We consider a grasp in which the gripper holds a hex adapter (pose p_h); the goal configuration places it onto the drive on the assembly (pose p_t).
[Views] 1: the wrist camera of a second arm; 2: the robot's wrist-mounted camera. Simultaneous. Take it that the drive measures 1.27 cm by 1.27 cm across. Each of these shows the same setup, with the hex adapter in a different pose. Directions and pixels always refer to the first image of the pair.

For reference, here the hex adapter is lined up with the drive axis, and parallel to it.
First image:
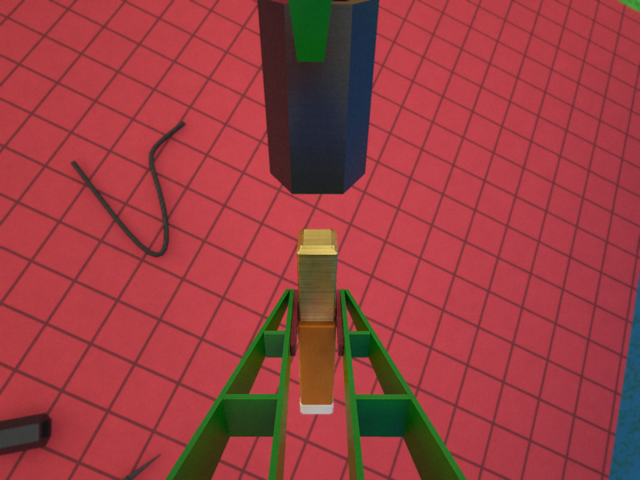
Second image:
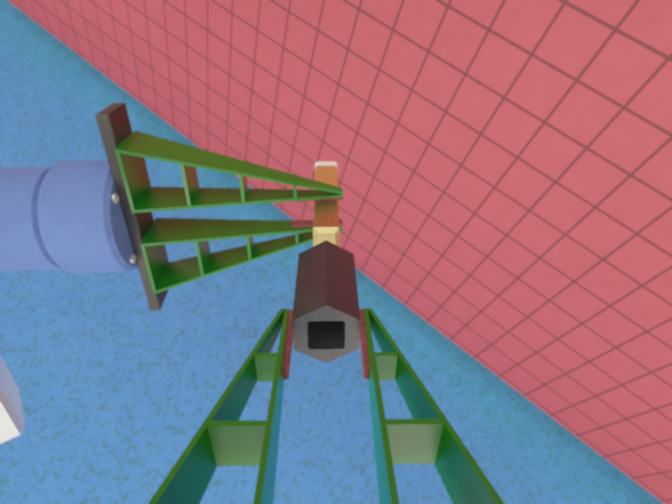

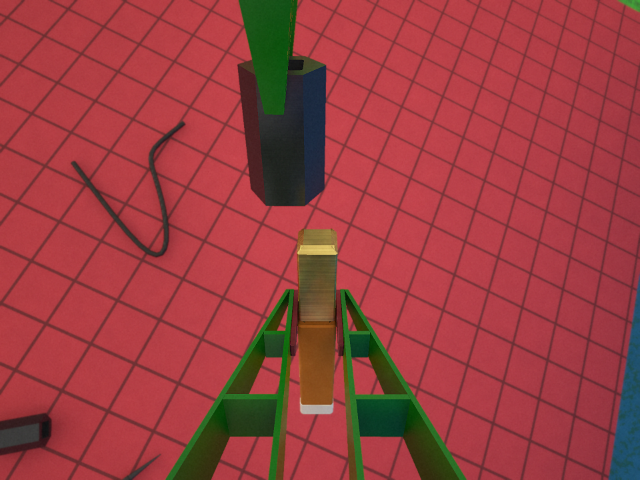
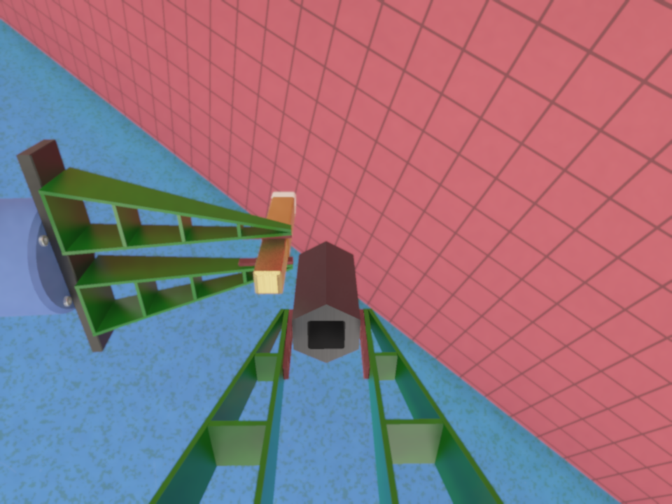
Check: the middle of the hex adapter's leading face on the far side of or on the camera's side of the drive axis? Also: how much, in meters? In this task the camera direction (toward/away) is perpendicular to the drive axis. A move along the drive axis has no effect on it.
far side, 0.0270 m

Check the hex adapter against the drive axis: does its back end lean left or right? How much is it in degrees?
0°

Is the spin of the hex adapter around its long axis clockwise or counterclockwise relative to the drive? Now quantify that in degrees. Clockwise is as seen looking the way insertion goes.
0°
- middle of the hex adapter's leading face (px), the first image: (287, 189)
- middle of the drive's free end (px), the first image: (317, 237)
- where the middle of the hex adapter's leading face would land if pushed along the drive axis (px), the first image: (287, 194)

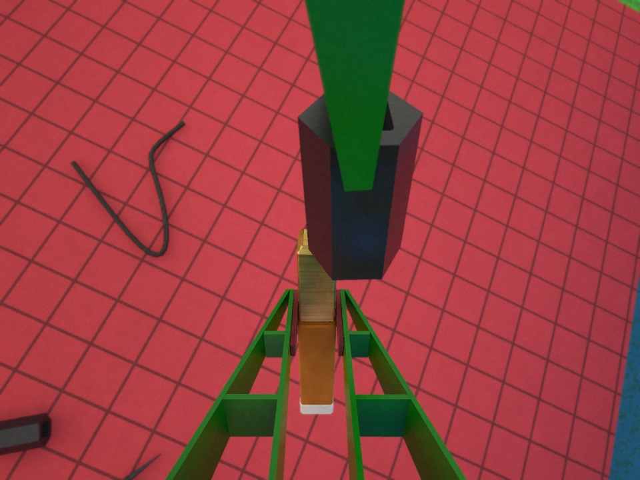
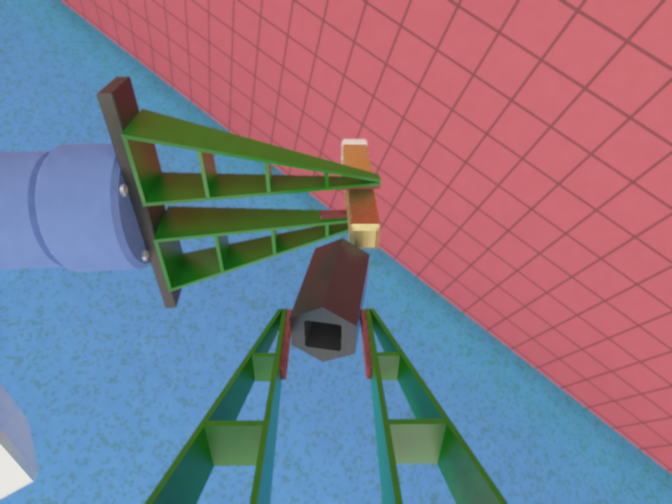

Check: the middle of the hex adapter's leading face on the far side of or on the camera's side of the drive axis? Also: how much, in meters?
camera's side, 0.0091 m

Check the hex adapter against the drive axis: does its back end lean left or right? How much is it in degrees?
left, 2°

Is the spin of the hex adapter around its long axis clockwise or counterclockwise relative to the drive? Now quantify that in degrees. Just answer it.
0°
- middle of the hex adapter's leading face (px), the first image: (354, 248)
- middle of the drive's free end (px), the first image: (317, 237)
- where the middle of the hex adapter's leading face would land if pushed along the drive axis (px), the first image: (353, 256)

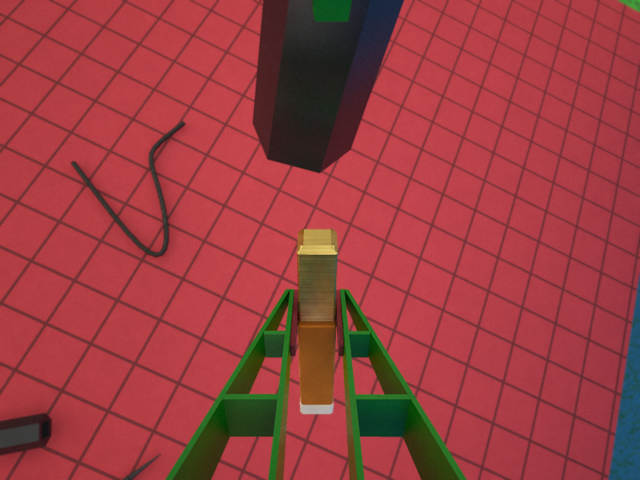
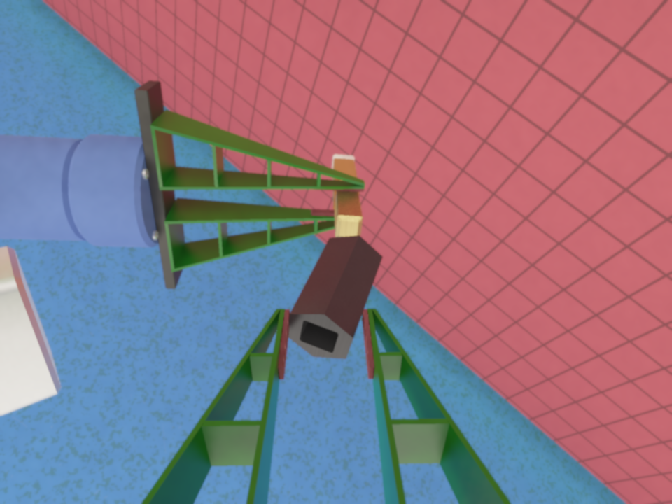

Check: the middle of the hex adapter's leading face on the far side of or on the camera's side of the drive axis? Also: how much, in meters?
camera's side, 0.0002 m

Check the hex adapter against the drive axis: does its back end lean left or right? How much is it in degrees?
right, 11°

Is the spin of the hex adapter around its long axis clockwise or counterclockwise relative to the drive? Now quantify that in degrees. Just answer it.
clockwise, 7°
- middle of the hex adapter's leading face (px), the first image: (301, 137)
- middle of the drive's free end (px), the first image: (317, 237)
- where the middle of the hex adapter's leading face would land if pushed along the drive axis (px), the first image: (303, 237)
